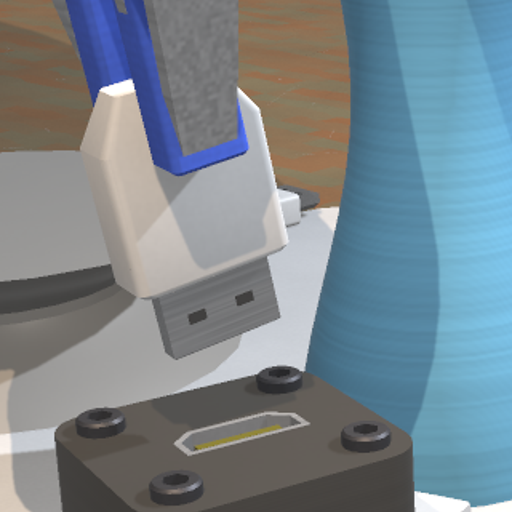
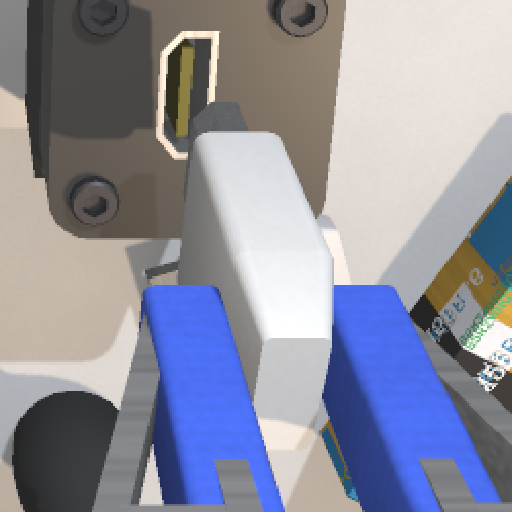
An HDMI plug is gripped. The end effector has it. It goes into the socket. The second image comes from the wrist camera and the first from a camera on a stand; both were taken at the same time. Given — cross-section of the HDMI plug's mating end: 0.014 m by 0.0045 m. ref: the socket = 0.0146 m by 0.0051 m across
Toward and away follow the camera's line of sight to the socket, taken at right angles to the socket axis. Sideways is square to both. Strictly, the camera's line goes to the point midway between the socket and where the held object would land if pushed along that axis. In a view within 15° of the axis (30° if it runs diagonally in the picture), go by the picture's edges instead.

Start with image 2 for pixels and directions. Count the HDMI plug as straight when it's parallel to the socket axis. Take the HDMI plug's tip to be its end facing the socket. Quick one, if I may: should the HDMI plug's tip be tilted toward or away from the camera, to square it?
Away

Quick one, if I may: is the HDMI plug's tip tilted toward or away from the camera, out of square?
Toward

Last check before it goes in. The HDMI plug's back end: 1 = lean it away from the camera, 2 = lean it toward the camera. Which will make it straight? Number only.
2

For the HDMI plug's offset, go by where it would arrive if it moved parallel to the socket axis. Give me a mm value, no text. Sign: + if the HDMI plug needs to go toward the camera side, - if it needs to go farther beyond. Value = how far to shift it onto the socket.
1.2

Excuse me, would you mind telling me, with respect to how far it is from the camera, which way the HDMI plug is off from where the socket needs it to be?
Too far from the camera

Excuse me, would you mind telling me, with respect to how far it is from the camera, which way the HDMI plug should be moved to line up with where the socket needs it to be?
Nearer the camera

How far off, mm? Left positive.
0.7 mm

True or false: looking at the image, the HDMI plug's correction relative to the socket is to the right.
True

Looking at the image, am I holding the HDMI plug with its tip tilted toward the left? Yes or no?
No

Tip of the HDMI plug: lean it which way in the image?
Left
